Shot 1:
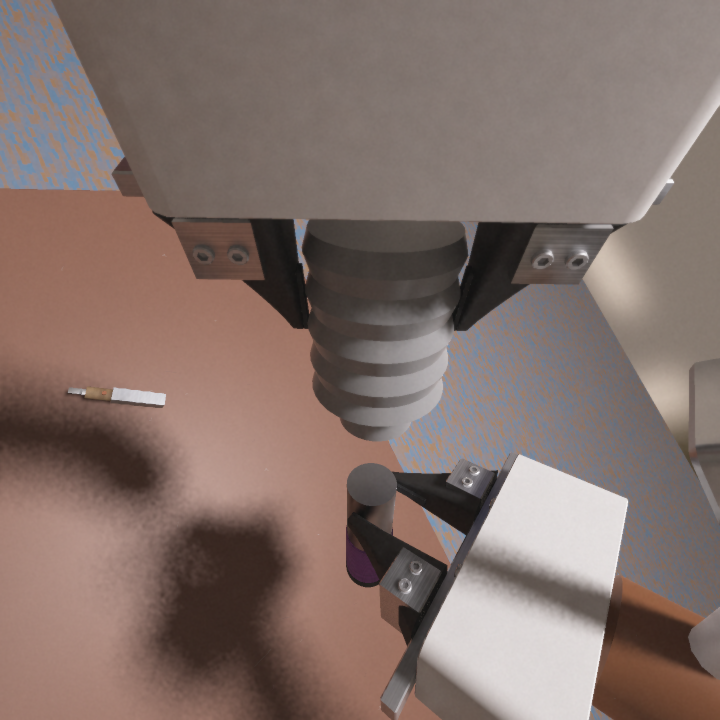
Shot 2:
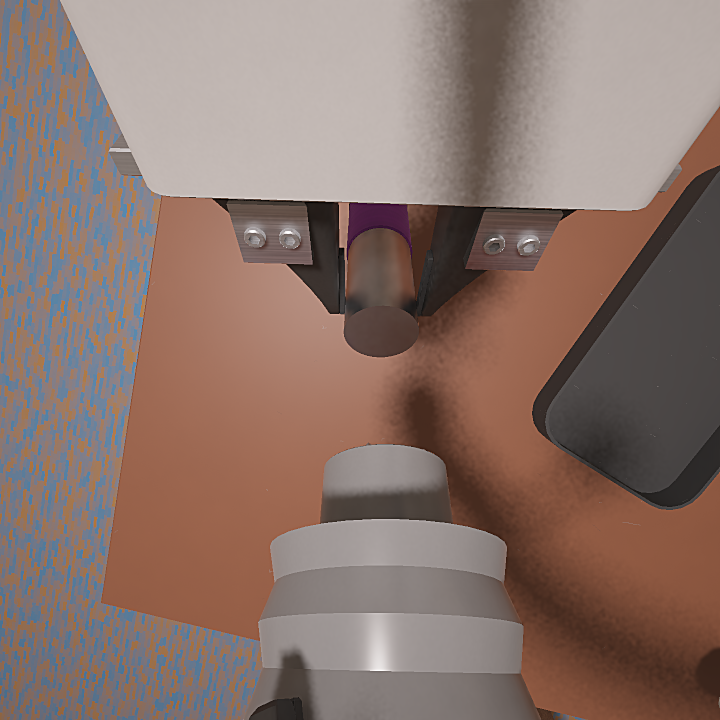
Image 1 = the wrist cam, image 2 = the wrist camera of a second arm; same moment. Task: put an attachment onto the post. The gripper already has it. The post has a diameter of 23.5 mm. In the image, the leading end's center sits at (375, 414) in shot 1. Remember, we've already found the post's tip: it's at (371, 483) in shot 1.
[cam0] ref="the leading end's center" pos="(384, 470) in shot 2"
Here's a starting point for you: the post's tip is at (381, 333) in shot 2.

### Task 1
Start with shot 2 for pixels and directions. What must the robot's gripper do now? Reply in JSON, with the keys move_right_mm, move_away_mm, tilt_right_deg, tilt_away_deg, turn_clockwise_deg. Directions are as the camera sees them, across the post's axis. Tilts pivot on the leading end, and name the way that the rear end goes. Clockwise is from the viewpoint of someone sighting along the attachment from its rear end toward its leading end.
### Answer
{"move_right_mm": 0.0, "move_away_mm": 0.0, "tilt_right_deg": 0, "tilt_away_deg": 0, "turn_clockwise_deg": 0}
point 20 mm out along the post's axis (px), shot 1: (373, 455)
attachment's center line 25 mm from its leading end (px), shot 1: (378, 363)
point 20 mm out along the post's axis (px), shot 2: (382, 386)
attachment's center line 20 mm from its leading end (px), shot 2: (386, 564)
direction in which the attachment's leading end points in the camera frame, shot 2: [0.02, -0.78, 0.63]
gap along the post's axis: 45 mm
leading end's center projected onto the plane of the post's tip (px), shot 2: (381, 333)
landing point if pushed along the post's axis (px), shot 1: (371, 483)

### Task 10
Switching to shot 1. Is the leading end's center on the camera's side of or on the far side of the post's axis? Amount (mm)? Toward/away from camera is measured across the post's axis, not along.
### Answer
0 mm
